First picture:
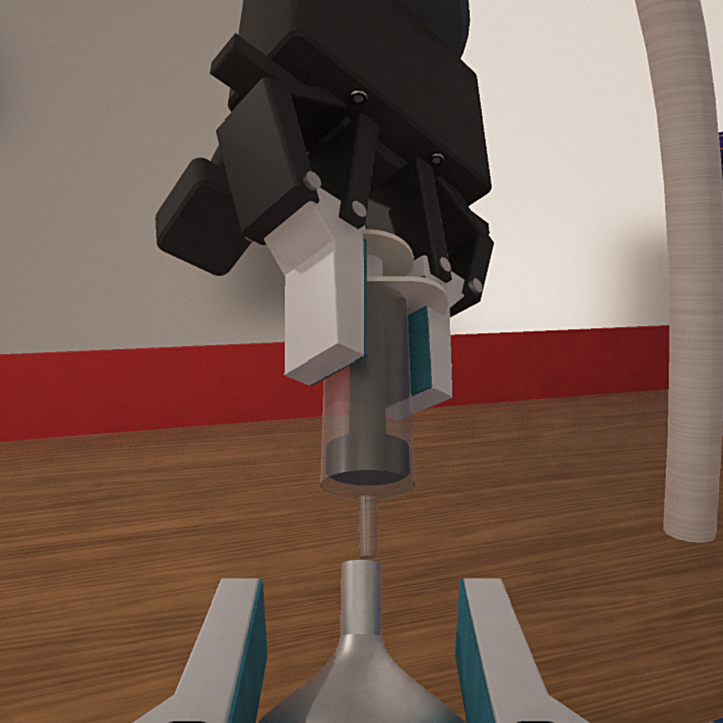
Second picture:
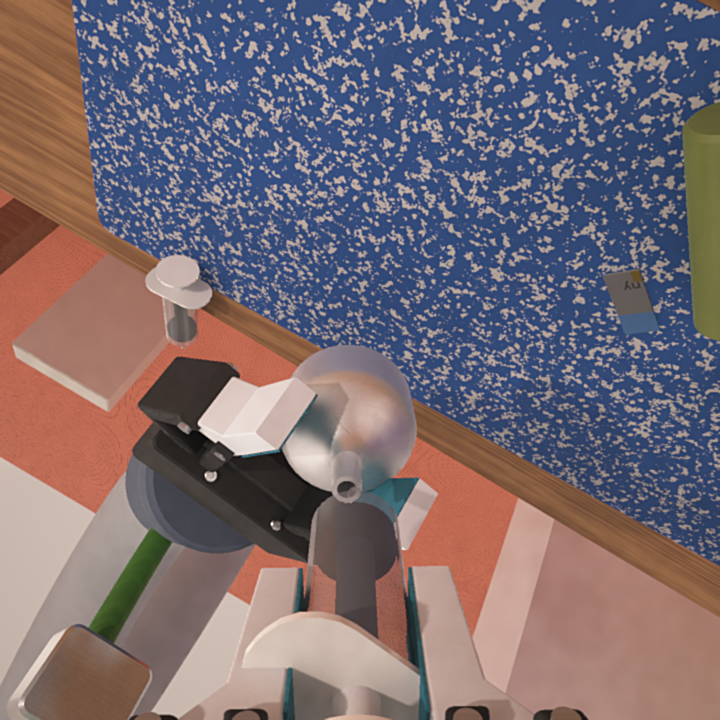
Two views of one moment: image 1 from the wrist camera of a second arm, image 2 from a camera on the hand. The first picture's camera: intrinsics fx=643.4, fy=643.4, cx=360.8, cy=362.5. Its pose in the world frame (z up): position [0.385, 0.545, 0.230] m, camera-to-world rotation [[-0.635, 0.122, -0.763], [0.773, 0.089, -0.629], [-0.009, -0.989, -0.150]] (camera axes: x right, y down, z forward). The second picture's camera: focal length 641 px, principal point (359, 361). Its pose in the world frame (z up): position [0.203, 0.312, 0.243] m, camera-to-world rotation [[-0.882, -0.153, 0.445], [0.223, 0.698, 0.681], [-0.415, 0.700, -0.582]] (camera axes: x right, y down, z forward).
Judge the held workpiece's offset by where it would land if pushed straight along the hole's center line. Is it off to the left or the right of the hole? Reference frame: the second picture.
right
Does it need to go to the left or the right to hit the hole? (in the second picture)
left
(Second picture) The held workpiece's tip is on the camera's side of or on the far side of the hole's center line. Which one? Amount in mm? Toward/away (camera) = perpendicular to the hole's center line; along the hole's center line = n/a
0 mm
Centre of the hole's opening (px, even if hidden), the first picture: (361, 564)
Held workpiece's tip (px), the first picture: (368, 557)
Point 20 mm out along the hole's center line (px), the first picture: (361, 477)
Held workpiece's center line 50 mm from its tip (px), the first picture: (367, 363)
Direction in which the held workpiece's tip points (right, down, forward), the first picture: [0.00, 0.87, -0.49]
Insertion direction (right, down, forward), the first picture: [0.00, 0.87, -0.49]
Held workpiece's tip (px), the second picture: (354, 492)
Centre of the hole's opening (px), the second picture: (346, 489)
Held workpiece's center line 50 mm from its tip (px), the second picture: (356, 624)
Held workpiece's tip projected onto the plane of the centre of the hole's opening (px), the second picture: (354, 488)
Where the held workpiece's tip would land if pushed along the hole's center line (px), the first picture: (368, 566)
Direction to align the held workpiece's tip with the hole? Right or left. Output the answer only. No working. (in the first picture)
Left
